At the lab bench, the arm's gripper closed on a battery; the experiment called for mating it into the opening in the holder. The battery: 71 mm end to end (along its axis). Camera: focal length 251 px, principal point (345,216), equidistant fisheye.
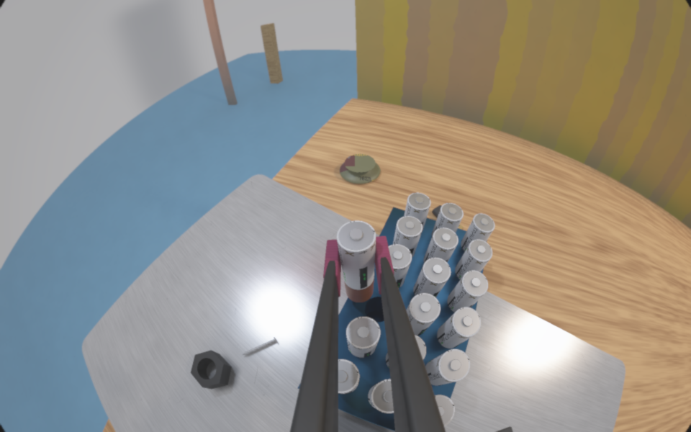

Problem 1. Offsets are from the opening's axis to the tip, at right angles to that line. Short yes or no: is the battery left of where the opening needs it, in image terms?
Yes

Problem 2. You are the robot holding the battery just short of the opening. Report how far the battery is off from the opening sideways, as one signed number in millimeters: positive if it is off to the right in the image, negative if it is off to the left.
-16.1 mm

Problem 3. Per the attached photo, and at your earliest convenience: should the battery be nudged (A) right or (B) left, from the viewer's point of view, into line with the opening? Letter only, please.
A

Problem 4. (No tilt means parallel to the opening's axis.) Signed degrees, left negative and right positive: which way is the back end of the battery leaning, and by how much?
-1.9°

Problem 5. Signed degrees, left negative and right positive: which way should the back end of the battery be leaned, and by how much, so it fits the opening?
+1.9°

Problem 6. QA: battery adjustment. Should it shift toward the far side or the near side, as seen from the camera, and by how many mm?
Near side, 10.0 mm

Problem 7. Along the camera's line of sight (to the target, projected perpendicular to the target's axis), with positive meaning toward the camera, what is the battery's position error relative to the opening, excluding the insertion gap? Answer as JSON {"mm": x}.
{"mm": -10.0}

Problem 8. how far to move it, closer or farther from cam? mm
closer, 10.0 mm
